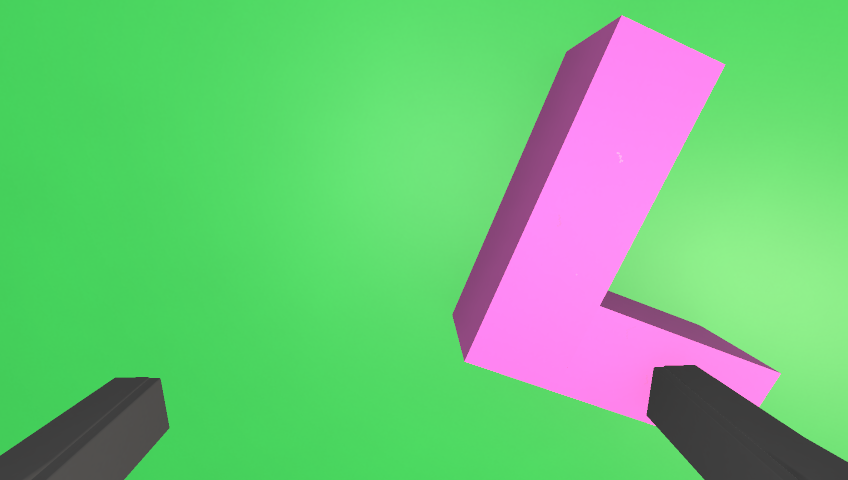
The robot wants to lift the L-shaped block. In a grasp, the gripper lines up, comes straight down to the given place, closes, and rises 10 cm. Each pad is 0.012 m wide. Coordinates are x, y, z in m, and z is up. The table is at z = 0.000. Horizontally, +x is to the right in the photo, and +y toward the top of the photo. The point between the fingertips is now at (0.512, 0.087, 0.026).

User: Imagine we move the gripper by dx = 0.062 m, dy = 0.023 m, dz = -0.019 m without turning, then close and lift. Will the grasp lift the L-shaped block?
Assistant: Yes
